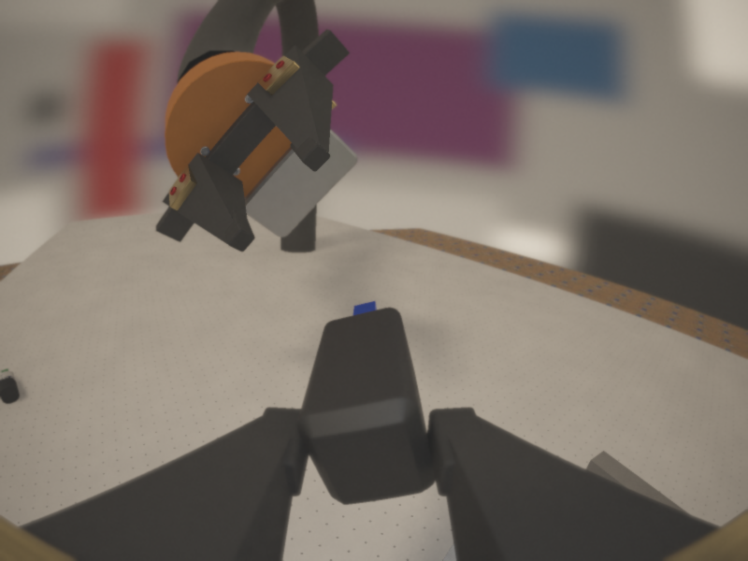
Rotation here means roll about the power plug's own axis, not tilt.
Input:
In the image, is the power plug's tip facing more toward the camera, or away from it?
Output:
Away

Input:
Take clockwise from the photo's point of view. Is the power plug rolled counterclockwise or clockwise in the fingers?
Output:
Counterclockwise
